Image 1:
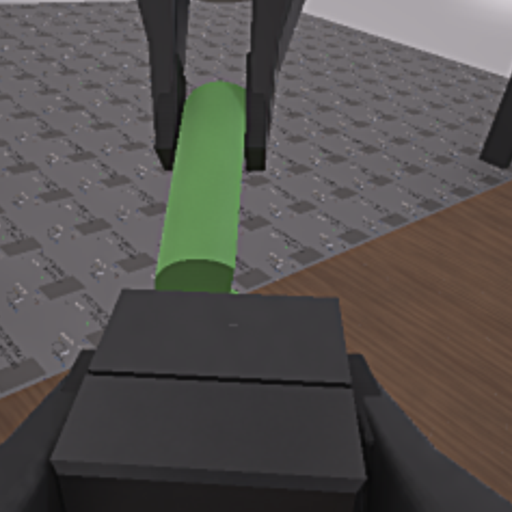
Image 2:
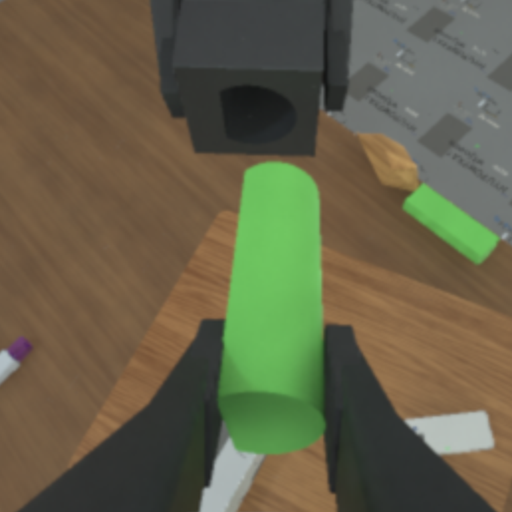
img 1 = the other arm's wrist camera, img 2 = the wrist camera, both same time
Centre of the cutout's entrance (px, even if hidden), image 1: [228, 374]
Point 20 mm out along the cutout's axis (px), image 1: [234, 319]
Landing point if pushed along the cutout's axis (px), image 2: [279, 113]
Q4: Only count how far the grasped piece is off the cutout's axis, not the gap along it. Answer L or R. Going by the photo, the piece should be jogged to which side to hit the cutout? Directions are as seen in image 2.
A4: L
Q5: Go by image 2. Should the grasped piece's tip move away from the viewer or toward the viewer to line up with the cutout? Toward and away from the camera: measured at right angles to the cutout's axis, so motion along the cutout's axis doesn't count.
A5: Away
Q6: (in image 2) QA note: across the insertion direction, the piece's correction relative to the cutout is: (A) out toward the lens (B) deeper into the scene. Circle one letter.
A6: B
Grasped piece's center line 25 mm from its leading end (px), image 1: [210, 216]
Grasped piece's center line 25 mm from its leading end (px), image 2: [271, 261]
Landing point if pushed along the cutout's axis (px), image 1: [187, 365]
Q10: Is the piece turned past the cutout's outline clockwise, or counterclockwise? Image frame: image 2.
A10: counterclockwise
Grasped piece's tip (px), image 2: [275, 198]
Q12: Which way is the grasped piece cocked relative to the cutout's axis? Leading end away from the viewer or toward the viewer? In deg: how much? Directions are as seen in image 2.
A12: 21.3° away
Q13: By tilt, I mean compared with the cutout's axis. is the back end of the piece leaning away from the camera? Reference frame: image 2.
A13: no
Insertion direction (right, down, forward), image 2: [0.04, -0.92, 0.39]
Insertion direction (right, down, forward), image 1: [-0.08, 0.54, -0.84]
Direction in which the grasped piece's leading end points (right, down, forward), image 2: [0.04, -0.72, 0.70]
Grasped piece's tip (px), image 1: [202, 289]
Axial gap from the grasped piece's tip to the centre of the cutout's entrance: 2.9 cm
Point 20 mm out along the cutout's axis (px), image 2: [247, 172]
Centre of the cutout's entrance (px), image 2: [251, 116]
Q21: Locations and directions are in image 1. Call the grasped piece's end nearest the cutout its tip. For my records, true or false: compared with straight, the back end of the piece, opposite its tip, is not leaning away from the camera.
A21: True
